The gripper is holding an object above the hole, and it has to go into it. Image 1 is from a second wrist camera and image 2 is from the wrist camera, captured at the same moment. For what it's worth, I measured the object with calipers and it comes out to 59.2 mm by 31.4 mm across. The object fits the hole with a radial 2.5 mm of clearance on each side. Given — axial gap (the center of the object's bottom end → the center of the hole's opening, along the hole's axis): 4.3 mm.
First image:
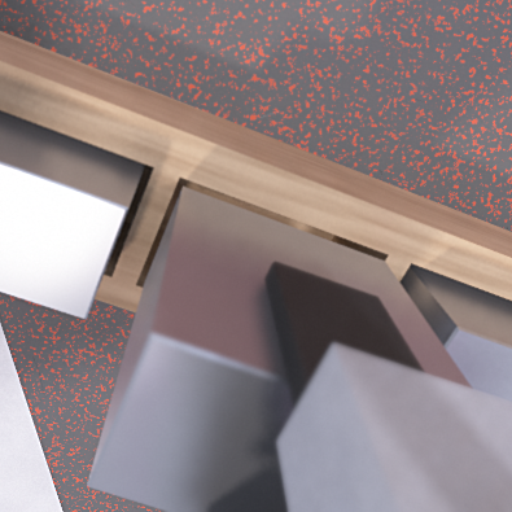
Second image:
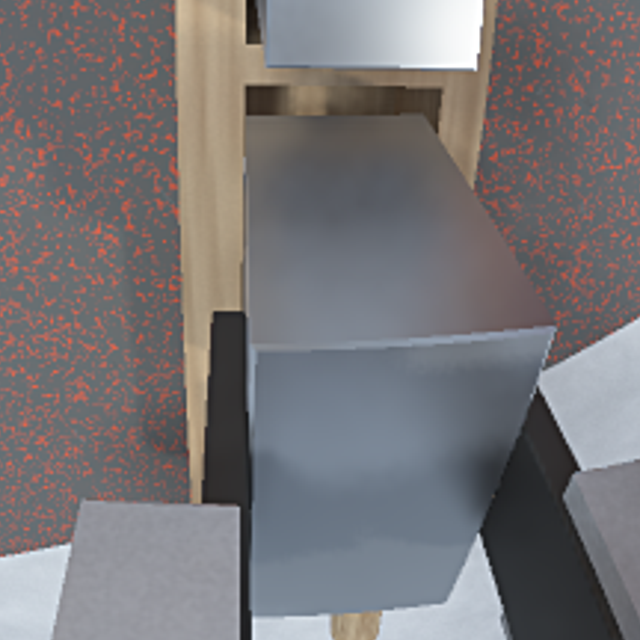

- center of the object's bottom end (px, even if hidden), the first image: (262, 271)
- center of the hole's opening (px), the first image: (260, 270)
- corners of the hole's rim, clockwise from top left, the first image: (179, 176), (388, 254), (331, 351), (135, 285)
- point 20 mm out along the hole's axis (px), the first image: (270, 313)
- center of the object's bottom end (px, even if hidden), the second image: (326, 256)
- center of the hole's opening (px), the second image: (334, 241)
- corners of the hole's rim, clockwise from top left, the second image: (245, 84), (443, 87), (403, 360), (240, 364)
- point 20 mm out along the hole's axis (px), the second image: (349, 299)
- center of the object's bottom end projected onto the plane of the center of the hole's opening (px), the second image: (323, 245)
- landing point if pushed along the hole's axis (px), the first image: (260, 263)
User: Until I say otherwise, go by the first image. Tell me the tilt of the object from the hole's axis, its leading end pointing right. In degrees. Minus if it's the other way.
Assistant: 2
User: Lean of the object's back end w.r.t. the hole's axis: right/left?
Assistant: left
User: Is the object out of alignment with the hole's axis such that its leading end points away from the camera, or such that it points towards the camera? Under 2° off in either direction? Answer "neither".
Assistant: neither
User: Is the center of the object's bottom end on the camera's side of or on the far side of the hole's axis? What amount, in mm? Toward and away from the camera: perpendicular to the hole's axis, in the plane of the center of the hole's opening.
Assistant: camera's side, 2.3 mm
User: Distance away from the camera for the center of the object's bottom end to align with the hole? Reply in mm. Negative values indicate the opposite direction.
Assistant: 2.3
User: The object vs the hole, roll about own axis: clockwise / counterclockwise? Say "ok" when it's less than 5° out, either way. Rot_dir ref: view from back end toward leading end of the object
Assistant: ok
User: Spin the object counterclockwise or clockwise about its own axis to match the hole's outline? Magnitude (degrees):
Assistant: clockwise, 1°
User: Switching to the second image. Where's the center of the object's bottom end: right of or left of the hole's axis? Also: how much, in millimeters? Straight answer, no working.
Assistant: left, 2.3 mm
